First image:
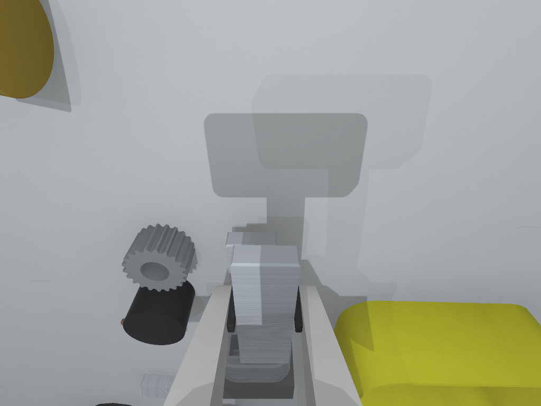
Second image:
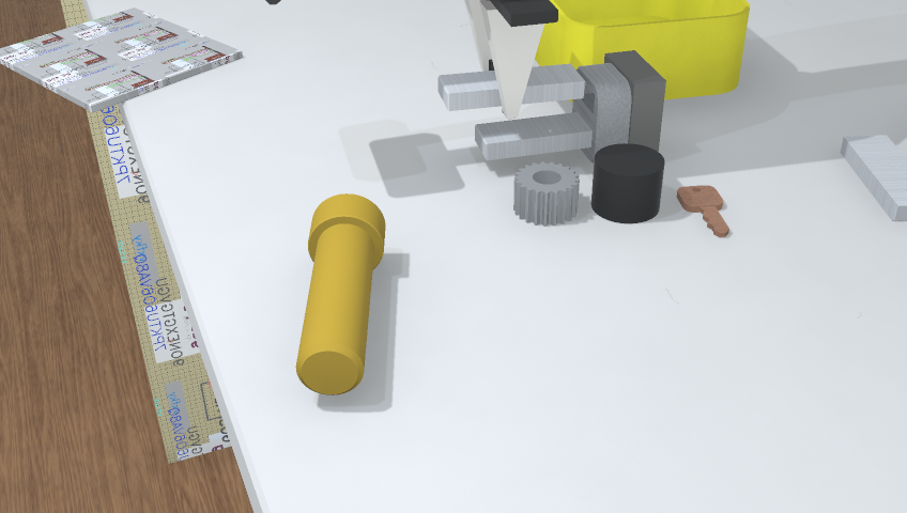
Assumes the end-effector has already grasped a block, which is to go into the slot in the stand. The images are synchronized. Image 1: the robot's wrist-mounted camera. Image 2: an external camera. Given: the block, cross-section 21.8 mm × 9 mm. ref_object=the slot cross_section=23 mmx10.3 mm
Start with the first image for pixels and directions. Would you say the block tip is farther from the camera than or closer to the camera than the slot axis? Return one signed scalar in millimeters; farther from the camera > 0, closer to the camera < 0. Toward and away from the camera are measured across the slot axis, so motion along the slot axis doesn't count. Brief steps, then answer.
The first image: tip at (264, 353), slot at (253, 344)
The second image: tip at (578, 80), slot at (585, 94)
Let g be the gap along the axis, d the offset away from the first image's camera, and s the offset to the right in the first image
s ≈ 5.0 mm
In the first image it looks -4.2 mm out along the axis: 0.45 g + 0.89 d - 0.03 s = -4.2
In the second image it looks 3.1 mm out along the axis: 0.94 g + 0.12 d + 0.31 s = 3.1
Solving: g = 2.4 mm, d = -5.8 mm
Answer: -5.8
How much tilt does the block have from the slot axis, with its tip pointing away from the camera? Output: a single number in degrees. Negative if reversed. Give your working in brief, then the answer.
Tip at (264, 353)
50 mm back along its center line: (265, 288)
If it were straight, that would be at (263, 286)
The difference has a component of 2.1 px closer to the camera
At about 2.31 px/mm, that's 2.1 / 2.31 = 0.9 mm
Its tail end leans asin(0.9 / 50) = 1° that way, so its tip points farther from the camera
Answer: 1
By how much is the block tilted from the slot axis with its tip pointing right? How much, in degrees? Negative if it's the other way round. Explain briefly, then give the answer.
Tip at (264, 353)
50 mm back along its center line: (265, 288)
If it were straight, that would be at (263, 286)
The difference has a component of 1.8 px right
At about 2.77 px/mm, that's 1.8 / 2.77 = 0.6 mm
Its tail end leans asin(0.6 / 50) = 1° that way, so its tip points left
Answer: -1
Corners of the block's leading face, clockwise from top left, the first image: (243, 345), (286, 345), (287, 362), (242, 362)
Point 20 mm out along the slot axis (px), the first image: (252, 322)
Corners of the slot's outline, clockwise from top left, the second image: (578, 75), (594, 94), (593, 114), (577, 94)
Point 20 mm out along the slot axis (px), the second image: (546, 99)
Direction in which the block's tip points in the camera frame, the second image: [0.97, -0.12, 0.19]
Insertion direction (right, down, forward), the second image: [0.97, -0.14, 0.19]
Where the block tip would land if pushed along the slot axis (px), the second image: (582, 80)
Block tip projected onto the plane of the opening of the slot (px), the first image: (264, 356)
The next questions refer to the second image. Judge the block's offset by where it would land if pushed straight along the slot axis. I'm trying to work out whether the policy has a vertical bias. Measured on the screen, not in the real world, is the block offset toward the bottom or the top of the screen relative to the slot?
Top
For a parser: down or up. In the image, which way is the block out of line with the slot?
up
